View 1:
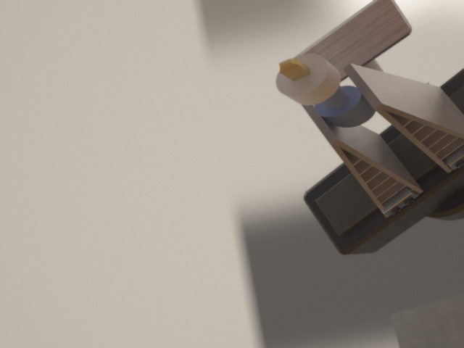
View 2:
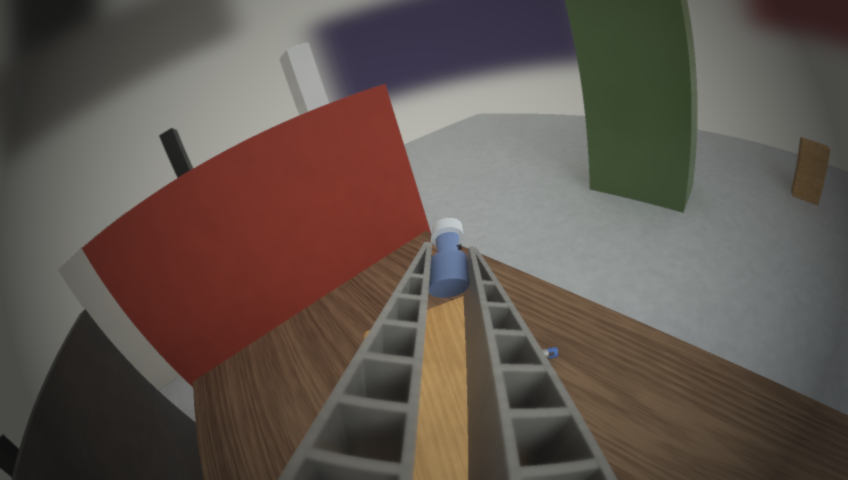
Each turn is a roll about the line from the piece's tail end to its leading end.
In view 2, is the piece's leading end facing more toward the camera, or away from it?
Away
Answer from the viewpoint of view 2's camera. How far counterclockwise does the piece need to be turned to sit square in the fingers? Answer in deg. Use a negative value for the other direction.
-20
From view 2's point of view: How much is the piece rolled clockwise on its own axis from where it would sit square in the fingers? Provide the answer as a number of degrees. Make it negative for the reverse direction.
-20
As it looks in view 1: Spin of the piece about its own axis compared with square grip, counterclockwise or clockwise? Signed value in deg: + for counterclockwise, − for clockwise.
-20
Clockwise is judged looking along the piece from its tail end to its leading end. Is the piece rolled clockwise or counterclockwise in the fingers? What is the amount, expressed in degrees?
Counterclockwise, 20 degrees
